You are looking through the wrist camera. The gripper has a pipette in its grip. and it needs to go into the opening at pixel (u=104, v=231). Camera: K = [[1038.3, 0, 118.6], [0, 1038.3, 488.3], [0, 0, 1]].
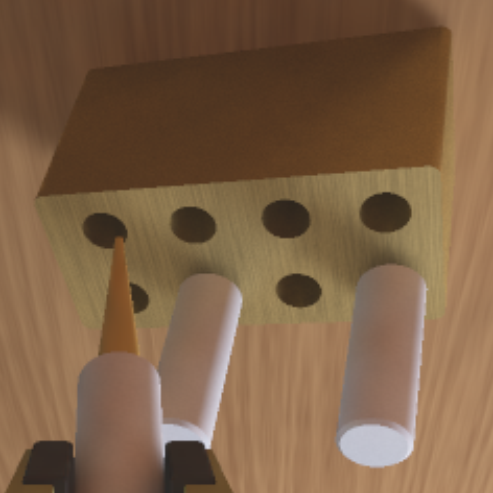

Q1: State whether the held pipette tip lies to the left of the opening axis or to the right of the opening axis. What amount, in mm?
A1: Right, 4 mm

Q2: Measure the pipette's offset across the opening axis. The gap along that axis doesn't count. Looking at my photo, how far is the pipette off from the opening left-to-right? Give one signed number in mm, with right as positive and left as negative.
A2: +4 mm

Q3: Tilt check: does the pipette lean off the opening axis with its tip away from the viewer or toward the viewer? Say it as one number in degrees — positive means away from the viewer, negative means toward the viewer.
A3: 13

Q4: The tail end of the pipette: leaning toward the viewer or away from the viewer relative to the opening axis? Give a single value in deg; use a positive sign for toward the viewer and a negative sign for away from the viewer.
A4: 13

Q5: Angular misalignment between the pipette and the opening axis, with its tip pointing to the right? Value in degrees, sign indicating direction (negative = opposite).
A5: -10

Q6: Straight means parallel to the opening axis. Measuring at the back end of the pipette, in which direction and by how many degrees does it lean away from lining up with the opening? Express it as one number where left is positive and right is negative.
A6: -10°

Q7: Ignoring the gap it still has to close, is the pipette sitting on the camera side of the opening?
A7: Yes

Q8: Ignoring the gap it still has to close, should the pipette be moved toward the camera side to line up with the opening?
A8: No
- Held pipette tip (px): [119, 240]
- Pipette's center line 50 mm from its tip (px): [119, 380]
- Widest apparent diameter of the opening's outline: 46 px
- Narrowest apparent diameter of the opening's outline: 34 px
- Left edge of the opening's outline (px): [83, 223]
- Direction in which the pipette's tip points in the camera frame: [0.00, -0.72, 0.69]
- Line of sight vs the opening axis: 43°
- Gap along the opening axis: 11 mm
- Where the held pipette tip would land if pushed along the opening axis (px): [129, 209]
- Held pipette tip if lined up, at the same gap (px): [94, 260]
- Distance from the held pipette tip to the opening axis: 10 mm
